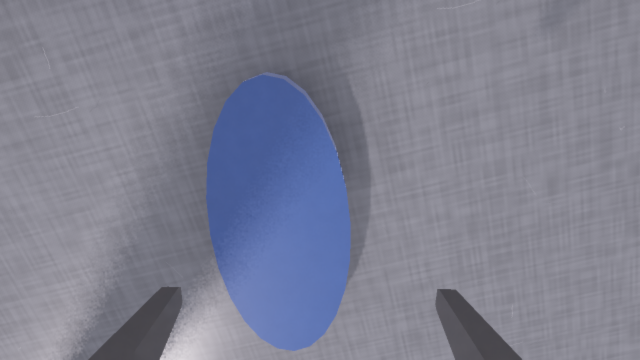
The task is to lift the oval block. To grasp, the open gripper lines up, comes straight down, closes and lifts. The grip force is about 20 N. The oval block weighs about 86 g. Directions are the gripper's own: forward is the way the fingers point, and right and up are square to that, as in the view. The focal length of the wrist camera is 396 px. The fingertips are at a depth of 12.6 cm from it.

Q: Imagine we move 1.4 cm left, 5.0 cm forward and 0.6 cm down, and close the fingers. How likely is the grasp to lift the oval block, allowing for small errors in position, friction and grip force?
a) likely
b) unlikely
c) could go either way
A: b

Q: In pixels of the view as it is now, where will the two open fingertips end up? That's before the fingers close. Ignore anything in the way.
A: (186, 237) and (369, 239)

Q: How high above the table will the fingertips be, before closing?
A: 1.8 cm
